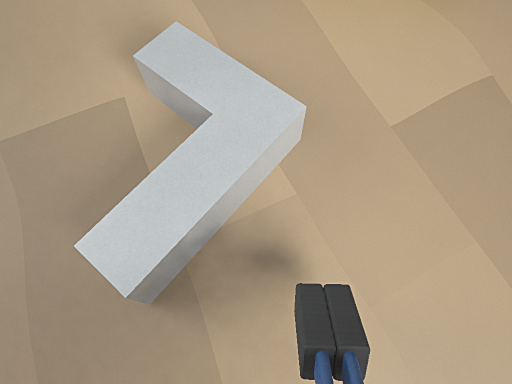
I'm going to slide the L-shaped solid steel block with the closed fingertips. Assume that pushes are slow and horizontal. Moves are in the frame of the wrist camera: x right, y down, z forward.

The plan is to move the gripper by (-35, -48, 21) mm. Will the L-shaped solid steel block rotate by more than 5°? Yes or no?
No
